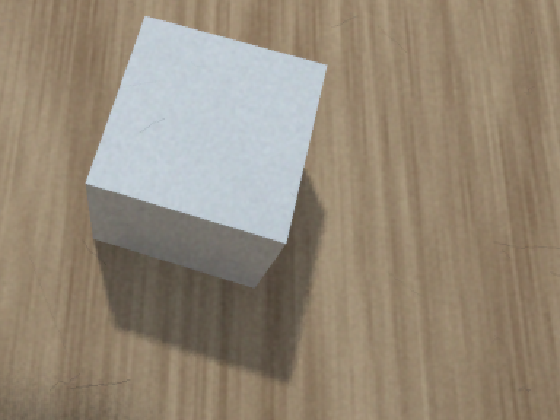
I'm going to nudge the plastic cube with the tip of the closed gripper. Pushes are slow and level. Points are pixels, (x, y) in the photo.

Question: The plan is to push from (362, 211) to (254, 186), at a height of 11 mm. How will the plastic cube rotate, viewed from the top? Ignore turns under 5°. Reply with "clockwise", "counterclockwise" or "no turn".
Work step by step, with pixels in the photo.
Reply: In the photo, it goes mostly left.
The center of mass is at (202, 157). Projected to the push's height, it's at (198, 171).
The push's line passes through the center of mass.
Pushing left, through the center of mass, slides it with almost no turn.
Answer: no turn
